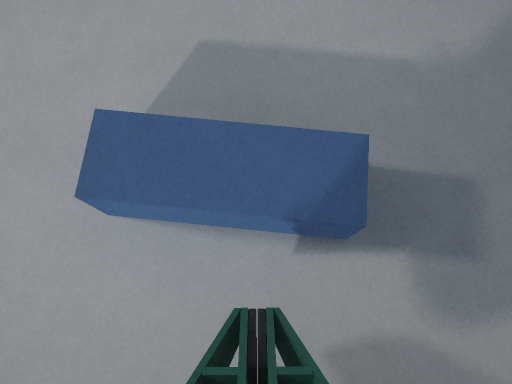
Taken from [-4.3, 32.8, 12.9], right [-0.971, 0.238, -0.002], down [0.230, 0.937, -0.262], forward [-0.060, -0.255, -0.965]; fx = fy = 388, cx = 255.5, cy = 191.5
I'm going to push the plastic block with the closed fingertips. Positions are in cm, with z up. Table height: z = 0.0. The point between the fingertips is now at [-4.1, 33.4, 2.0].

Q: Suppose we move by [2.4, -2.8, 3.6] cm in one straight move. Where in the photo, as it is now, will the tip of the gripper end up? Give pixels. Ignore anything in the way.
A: [98, 217]

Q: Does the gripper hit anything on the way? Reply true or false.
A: false
